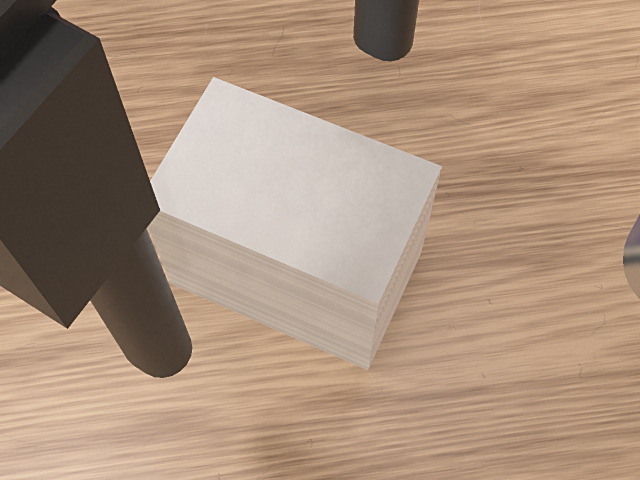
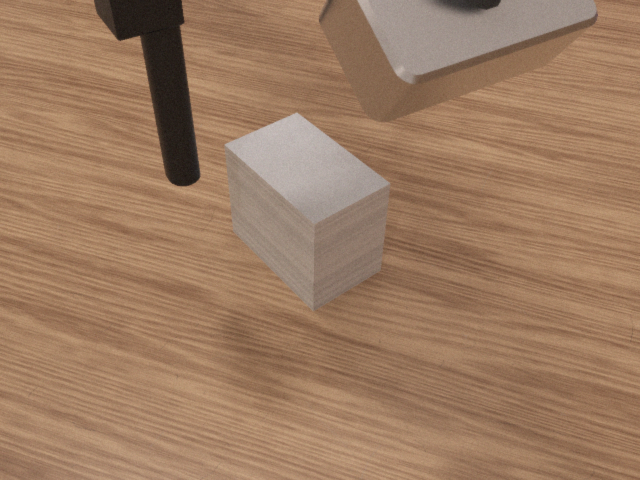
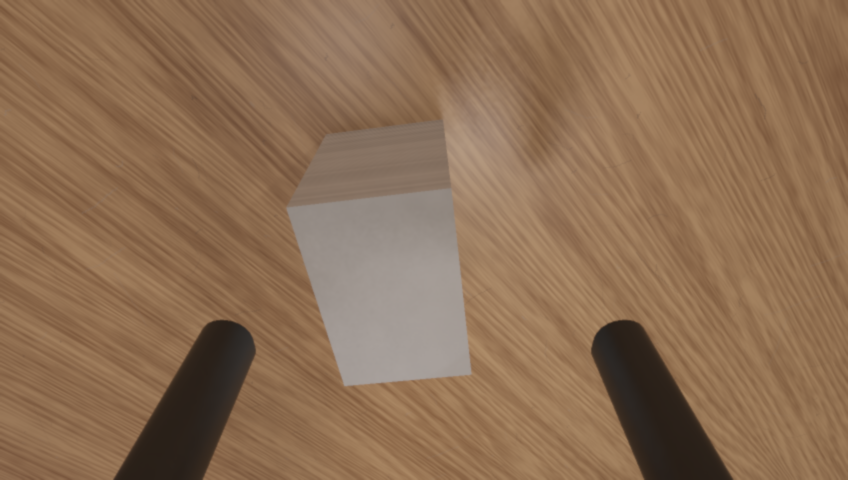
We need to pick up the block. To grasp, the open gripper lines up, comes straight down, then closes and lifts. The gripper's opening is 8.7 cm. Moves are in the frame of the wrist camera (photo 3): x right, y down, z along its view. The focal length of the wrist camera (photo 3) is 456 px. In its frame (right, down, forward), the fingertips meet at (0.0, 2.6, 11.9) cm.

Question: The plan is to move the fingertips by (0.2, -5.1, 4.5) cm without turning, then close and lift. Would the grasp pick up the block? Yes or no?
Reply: Yes

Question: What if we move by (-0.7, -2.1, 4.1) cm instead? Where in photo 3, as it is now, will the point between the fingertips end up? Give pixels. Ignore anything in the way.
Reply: (404, 252)

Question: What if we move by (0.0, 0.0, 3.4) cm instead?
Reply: (423, 317)

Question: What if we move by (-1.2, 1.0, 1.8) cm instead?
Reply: (385, 360)
